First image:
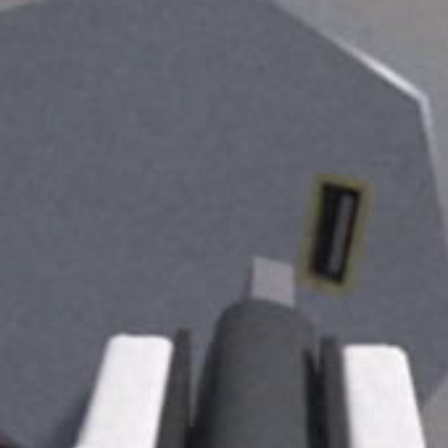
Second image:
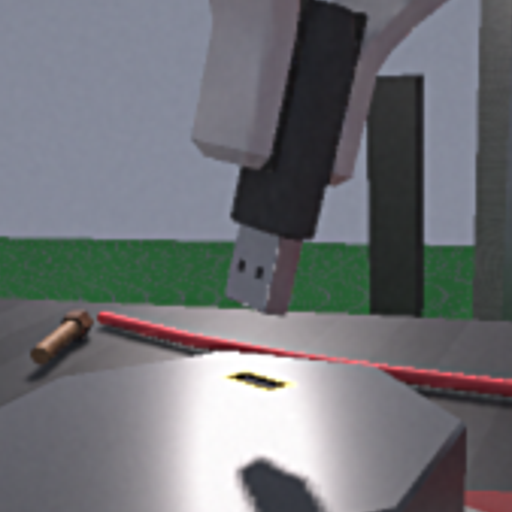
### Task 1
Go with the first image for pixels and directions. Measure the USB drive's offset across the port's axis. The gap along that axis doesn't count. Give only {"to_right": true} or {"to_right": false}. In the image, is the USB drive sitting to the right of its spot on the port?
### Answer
{"to_right": false}
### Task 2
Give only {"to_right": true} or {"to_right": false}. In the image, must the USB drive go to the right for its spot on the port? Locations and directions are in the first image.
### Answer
{"to_right": true}
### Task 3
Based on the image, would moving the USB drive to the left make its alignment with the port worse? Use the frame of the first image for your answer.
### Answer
Yes
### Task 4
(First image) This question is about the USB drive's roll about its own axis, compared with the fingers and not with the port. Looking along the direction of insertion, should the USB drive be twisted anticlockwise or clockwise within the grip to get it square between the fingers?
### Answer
anticlockwise
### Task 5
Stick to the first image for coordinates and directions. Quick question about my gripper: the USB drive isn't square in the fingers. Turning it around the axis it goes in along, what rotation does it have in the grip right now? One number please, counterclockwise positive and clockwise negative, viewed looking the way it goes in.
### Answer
-14.7°
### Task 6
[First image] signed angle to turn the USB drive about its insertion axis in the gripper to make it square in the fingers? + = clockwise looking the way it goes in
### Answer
-14.7°
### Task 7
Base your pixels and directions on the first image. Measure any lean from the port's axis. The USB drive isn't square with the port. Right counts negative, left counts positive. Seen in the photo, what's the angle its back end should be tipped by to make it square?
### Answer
14.6°
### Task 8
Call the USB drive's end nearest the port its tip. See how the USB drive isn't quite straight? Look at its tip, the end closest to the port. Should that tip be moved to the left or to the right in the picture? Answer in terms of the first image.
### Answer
Right
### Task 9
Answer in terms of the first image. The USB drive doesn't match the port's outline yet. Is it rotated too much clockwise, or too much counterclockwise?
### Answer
It's rotated too much clockwise.
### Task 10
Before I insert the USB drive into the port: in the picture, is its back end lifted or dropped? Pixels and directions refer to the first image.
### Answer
Dropped
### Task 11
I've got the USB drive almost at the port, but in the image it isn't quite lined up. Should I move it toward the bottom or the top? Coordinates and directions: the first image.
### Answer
top
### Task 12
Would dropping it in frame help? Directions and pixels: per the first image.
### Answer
No
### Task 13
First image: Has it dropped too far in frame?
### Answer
Yes
